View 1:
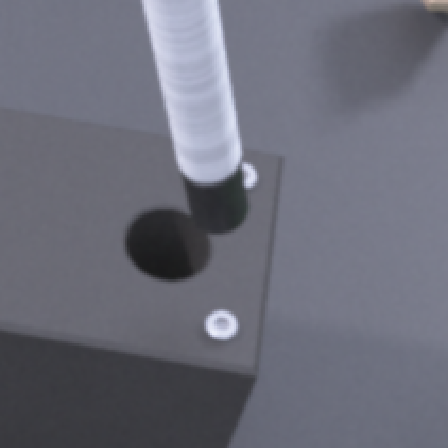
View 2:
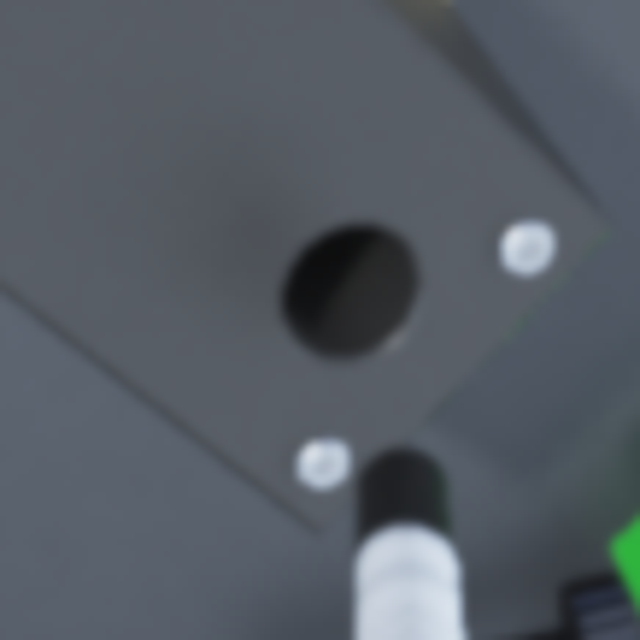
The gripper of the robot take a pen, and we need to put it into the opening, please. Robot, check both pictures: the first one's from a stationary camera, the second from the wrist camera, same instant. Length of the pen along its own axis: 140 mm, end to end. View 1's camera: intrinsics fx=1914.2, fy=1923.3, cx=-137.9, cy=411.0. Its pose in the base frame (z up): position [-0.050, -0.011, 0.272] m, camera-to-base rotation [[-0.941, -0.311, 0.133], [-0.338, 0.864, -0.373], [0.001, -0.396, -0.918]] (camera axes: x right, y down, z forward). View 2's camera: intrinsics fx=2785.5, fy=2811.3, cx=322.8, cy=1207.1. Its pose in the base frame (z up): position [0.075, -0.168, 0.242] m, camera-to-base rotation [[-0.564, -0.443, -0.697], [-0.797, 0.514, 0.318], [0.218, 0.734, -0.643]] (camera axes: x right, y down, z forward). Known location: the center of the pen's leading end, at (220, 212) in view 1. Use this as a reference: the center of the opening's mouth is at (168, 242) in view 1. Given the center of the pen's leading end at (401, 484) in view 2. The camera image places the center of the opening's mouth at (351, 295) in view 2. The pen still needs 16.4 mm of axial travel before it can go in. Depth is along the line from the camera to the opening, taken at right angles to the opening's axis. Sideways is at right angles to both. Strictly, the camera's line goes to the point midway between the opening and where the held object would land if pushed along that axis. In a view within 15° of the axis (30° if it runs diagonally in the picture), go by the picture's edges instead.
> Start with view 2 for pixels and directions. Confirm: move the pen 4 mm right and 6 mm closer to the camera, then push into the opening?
No. Swing the pen's rear end 11° right and 12° farther from the camera, pivoting on its leading end. Then make that move, and guide it straight in.
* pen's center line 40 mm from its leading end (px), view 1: (185, 30)
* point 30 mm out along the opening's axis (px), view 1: (208, 104)
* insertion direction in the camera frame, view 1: [-0.02, 0.46, 0.89]
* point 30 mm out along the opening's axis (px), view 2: (468, 497)
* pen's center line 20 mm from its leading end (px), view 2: (407, 615)
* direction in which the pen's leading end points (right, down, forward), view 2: [0.00, -0.65, 0.76]
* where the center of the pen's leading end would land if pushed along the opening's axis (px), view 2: (342, 377)
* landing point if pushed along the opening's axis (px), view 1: (197, 282)
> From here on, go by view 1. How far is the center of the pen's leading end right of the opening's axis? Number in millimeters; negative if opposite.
5
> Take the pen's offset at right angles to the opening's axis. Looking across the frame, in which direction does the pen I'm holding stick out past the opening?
To the right.
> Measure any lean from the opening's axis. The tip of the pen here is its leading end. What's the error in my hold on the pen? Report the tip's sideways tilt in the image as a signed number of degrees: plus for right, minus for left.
13°
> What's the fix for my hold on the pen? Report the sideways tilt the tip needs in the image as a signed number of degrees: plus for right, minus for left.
-13°
